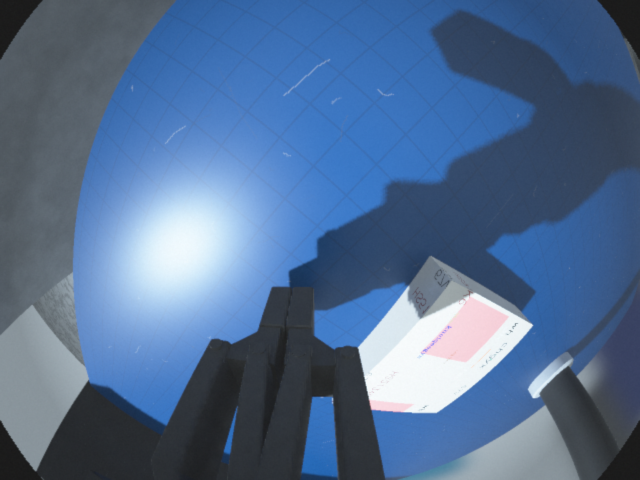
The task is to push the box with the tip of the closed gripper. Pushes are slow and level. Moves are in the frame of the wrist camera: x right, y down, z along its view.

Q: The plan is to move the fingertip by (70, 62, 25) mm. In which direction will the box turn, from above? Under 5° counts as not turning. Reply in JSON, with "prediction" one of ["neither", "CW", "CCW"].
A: {"prediction": "CCW"}

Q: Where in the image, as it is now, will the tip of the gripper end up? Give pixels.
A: (403, 377)

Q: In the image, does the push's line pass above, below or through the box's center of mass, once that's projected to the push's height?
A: Below it
